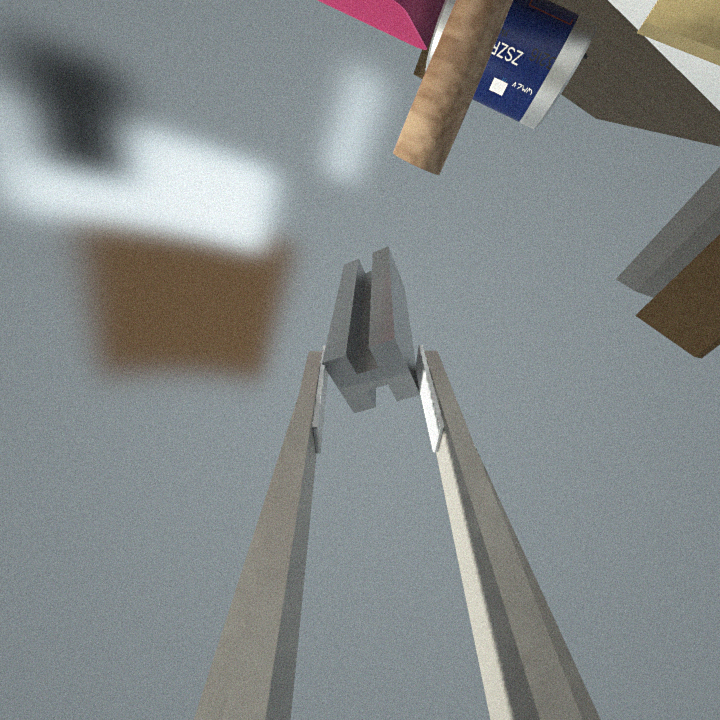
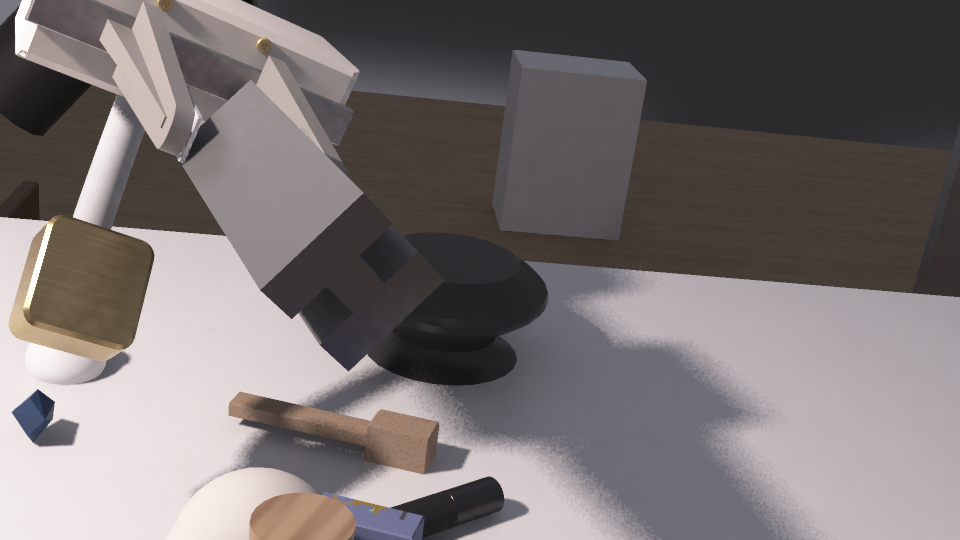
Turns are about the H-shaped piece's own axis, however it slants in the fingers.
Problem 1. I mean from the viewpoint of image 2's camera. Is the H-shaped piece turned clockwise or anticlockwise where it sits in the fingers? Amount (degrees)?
24° clockwise
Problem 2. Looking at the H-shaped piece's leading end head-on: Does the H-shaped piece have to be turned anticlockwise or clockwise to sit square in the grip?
anticlockwise
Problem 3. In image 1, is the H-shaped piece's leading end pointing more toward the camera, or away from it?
away
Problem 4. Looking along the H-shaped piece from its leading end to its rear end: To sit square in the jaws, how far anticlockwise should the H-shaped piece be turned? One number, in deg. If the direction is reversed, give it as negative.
24
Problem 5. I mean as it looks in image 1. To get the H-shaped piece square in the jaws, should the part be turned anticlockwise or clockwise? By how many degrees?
24° clockwise
